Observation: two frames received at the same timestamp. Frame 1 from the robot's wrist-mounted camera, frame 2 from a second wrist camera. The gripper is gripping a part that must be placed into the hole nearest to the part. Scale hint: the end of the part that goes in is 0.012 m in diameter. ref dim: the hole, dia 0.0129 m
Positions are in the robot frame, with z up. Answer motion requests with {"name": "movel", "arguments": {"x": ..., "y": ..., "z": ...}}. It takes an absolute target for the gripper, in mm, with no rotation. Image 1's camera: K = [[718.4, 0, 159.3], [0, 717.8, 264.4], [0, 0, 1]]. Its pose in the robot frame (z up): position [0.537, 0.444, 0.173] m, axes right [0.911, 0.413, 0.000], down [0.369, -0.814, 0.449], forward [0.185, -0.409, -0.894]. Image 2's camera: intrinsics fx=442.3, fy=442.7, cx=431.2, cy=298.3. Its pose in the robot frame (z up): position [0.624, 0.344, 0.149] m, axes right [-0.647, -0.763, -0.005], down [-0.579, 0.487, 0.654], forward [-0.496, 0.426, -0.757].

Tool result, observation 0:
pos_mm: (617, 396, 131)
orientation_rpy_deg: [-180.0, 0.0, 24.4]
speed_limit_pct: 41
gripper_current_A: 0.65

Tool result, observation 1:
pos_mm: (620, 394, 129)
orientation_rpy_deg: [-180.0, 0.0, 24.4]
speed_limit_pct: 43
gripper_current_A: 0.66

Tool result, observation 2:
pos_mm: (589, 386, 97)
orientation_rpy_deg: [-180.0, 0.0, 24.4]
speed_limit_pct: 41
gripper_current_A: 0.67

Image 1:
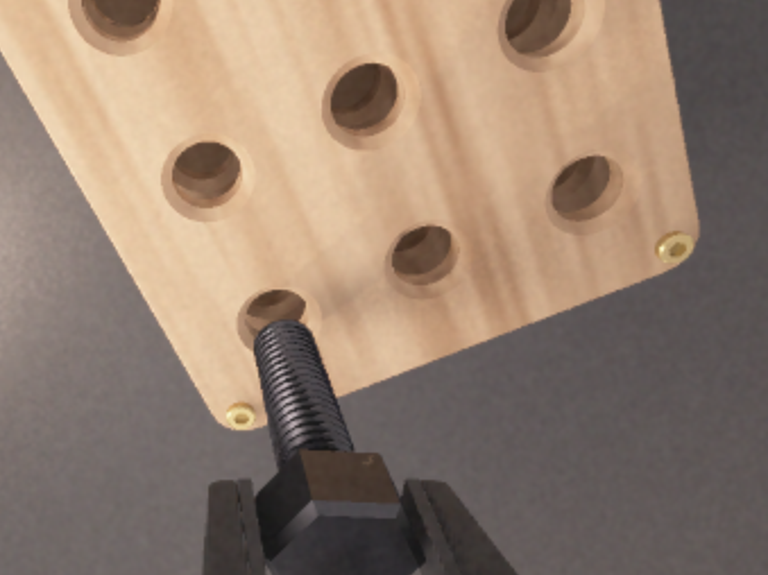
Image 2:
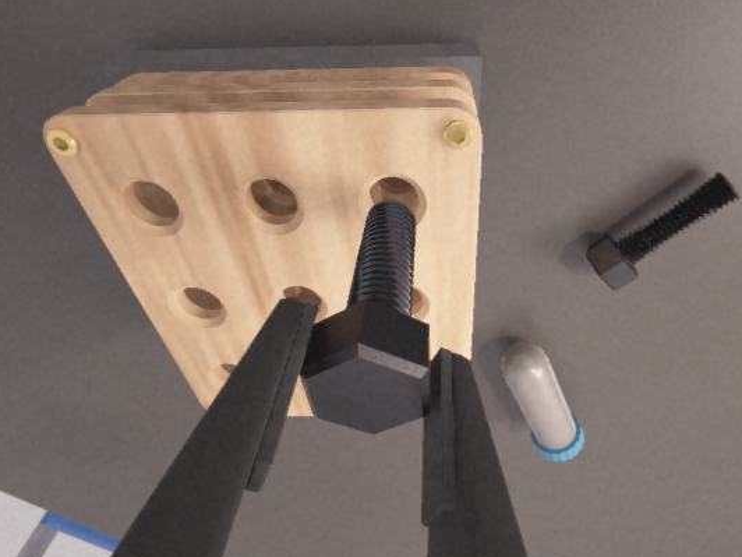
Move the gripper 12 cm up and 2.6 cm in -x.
{"name": "movel", "arguments": {"x": 563, "y": 386, "z": 217}}
